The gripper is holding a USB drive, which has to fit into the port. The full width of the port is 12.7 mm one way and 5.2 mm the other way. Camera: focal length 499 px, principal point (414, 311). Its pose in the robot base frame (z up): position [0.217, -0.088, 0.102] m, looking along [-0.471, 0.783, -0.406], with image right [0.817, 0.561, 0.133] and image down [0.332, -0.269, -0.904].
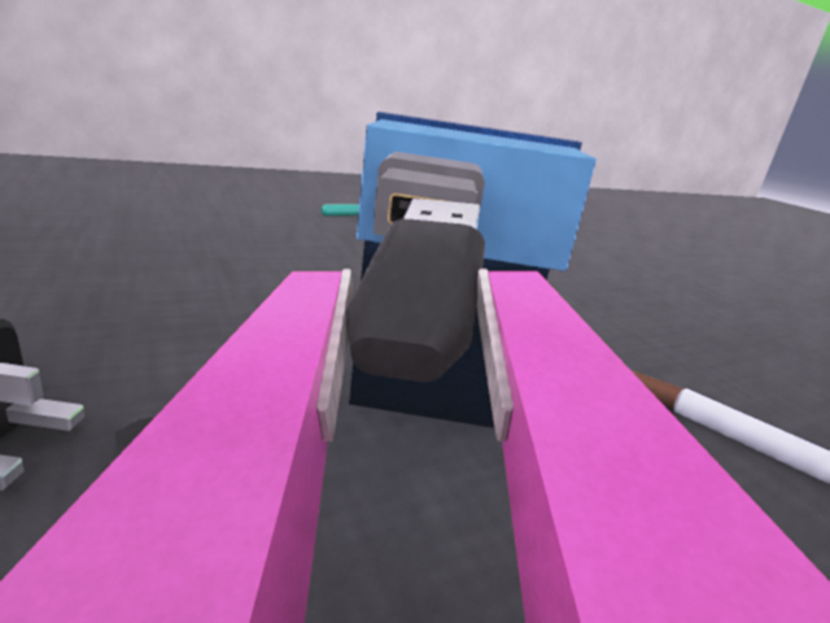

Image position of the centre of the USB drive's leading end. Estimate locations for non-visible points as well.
(445, 212)

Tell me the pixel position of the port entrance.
(423, 213)

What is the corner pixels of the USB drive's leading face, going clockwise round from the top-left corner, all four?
(413, 198), (479, 204), (477, 227), (412, 221)

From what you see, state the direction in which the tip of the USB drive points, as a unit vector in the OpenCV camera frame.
[0.18, -0.57, 0.80]

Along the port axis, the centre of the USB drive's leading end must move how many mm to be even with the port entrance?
Hard to tell from nearly end-on: about 0 to 8 mm. A look from the side would settle it.

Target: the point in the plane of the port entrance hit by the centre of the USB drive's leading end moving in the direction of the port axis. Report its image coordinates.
(445, 208)

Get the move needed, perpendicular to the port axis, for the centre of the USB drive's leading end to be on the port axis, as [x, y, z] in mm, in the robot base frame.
[-3.5, -2.0, -1.5]

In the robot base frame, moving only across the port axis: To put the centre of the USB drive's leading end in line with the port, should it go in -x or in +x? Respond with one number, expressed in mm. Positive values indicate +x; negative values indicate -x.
-3.5

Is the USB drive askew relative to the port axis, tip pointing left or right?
Right

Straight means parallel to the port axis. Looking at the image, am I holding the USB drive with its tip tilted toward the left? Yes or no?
No

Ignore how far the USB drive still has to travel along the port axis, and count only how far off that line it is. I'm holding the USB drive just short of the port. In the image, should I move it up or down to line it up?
down

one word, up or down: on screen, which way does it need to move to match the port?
down

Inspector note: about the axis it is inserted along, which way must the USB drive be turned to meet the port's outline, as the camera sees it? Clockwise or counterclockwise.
clockwise

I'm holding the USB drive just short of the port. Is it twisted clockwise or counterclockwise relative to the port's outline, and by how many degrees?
Counterclockwise, 5 degrees.

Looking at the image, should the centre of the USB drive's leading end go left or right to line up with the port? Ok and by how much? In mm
Left, 4.1 mm

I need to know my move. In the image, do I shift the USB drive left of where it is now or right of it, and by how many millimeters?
Left of it, 4.1 mm

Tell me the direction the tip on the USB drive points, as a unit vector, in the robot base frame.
[-0.42, 0.88, 0.21]

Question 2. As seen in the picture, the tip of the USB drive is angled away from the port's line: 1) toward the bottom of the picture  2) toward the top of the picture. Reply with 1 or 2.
2

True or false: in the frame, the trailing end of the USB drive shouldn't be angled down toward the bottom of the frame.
True
